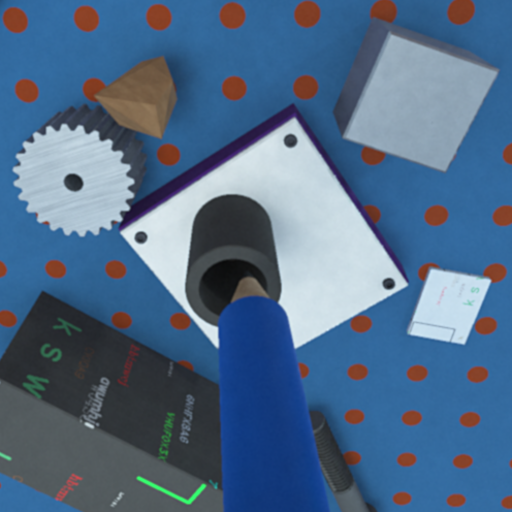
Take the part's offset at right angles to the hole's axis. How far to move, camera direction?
8.9 mm away from the camera.

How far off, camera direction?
8.9 mm too close to the camera.

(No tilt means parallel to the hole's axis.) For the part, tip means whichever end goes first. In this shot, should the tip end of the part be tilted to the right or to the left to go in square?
It should be tilted to the right.

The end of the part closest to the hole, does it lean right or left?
It leans left.

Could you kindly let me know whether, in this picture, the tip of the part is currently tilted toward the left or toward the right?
The tip is tilted toward the left.

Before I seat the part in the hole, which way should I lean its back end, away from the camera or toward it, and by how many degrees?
Toward the camera, by 2 degrees.

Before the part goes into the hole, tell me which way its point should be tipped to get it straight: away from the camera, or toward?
Away

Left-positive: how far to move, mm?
4.1 mm

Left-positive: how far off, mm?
-4.1 mm
